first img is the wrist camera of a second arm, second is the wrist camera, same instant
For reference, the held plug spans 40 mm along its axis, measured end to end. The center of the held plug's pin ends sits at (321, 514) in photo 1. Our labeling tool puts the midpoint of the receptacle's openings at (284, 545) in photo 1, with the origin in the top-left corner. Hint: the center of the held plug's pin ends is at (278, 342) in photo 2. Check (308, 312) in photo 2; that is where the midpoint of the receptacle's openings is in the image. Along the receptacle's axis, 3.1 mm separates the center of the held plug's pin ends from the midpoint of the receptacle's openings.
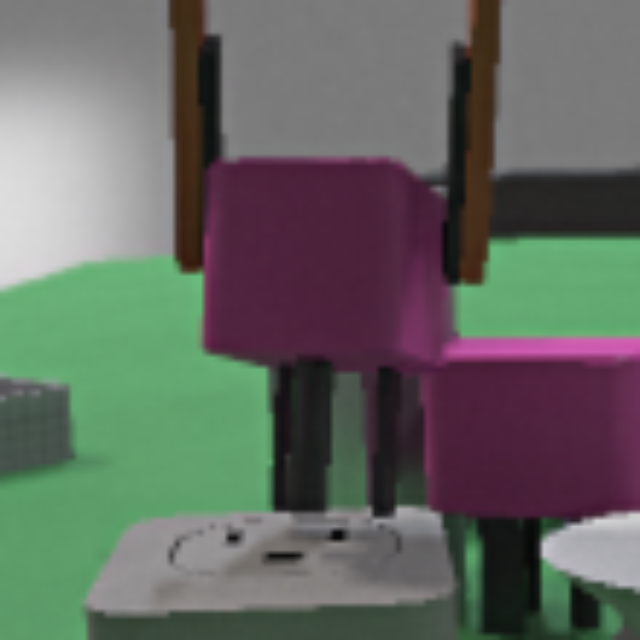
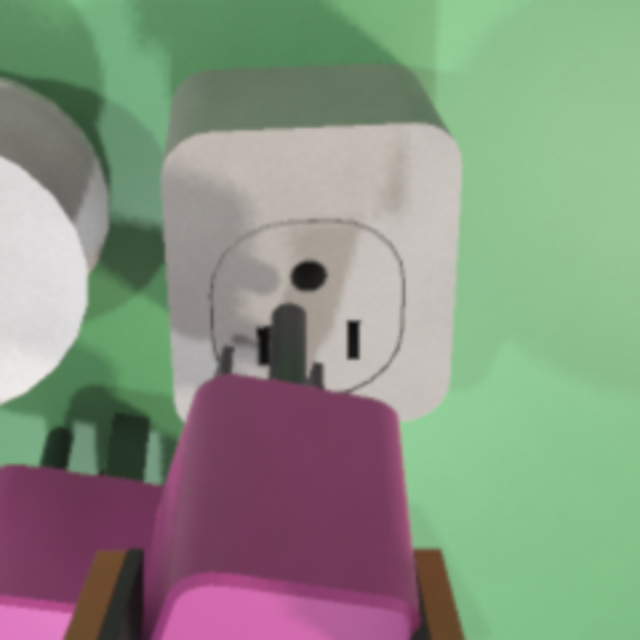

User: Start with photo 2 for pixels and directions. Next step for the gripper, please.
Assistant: Tilt the held plug's back end 6.2 degrees right and 10.5 degrees toward the camera, pivoting on its tip. Turn it 15.0 degrees counterclockwise, as seen from its back end. Shift the held plug 4.7 mm right and 1.8 mm toward the camera. Then push it straight in.

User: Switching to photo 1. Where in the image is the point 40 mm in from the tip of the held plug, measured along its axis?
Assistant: (333, 183)

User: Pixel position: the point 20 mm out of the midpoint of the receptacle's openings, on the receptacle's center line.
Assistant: (274, 378)

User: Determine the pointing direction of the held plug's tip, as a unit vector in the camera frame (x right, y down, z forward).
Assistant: [-0.04, 0.99, 0.13]

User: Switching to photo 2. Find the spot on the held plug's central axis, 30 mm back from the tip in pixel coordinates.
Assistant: (269, 569)

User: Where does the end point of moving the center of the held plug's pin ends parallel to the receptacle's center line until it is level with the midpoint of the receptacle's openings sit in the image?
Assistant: (276, 328)

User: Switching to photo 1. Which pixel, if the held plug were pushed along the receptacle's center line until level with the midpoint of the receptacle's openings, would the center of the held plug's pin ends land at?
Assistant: (322, 540)
